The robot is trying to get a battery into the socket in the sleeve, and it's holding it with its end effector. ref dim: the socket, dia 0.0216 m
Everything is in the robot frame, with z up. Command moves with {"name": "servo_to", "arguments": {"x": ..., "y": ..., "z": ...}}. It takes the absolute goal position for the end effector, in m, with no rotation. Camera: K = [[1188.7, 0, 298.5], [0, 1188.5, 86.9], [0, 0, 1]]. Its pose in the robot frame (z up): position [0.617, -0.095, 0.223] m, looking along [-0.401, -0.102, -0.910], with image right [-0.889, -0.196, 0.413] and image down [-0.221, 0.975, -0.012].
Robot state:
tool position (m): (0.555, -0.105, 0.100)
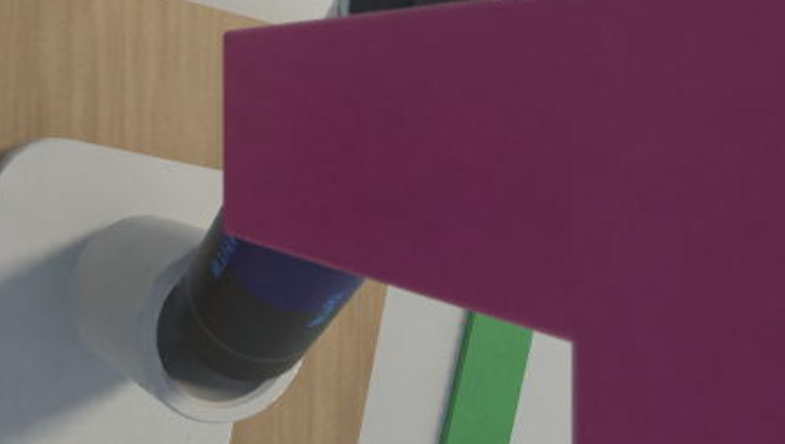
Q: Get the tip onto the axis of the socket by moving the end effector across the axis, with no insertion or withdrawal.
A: {"name": "servo_to", "arguments": {"x": 0.554, "y": -0.101, "z": 0.100}}
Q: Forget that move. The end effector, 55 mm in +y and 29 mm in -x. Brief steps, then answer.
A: Now at (0.555, -0.105, 0.100)
Move by (-0.029, 0.055, 0.000)
x: 0.555 - 0.029 = 0.526
y: -0.105 + 0.055 = -0.050
z: 0.100 + 0.000 = 0.100
So: {"name": "servo_to", "arguments": {"x": 0.526, "y": -0.050, "z": 0.100}}
